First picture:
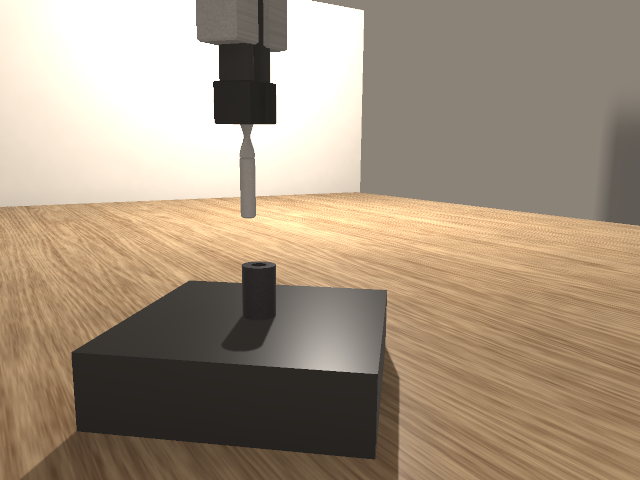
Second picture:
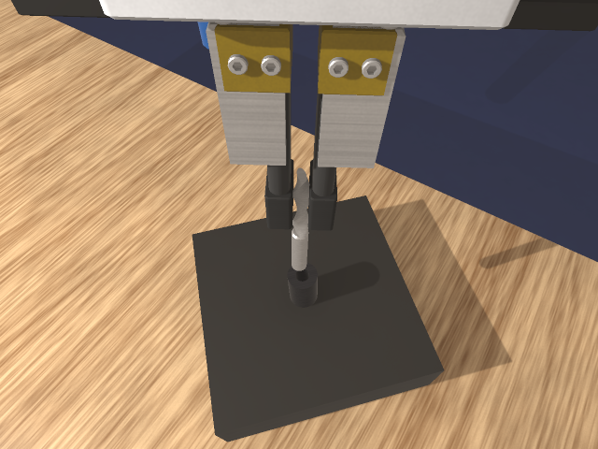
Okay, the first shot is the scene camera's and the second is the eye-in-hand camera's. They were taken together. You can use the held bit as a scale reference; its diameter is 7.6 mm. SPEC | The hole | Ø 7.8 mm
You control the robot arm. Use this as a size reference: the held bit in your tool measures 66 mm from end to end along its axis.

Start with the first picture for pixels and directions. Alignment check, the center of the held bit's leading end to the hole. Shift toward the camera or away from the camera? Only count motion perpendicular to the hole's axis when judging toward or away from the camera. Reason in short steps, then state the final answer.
The first picture: lower end at [248, 217], hole at [258, 264]
The second picture: lower end at [299, 265], hole at [302, 275]
Let g be the gap along the axis, d the offset away from the first picture's camera, and s the offset to the right in the first picture
s ≈ -4.9 mm
In the first picture it looks 23.7 mm out along the axis: 0.98 g + 0.21 d = 23.7
In the second picture it looks -1.4 mm across the axis (right is positive): -0.89 d - 0.45 s = -1.4
Solving: g = 23.3 mm, d = 4.1 mm
So: Toward
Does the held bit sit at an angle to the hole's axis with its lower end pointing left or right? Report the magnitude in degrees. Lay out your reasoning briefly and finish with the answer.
Lower end at [248, 217]
30 mm back along its center line: [247, 156]
If it were straight, that would be at [247, 156]
The difference has a component of 0.4 px left
At about 2.06 px/mm, that's 0.4 / 2.06 = 0.2 mm
Its back end leans asin(0.2 / 30) = 0° that way
So: 0 degrees
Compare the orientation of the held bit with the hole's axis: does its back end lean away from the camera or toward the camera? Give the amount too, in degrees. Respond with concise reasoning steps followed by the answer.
If it were straight, the held bit would be seen about 83° from end-on
It's seen about 80° from end-on
Its back end leans 83 - 80 = 3° toward the camera, so its lower end points away from the camera
So: Toward, 3 degrees
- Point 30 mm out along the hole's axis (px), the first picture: [258, 205]
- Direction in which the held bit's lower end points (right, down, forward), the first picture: [-0.01, 0.98, 0.22]
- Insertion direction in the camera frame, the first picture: [-0.01, 0.99, 0.17]
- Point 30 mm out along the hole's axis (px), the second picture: [300, 247]
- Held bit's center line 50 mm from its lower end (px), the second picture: [300, 202]
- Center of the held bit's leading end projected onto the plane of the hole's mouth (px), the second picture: [300, 285]
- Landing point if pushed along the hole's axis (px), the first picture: [248, 263]
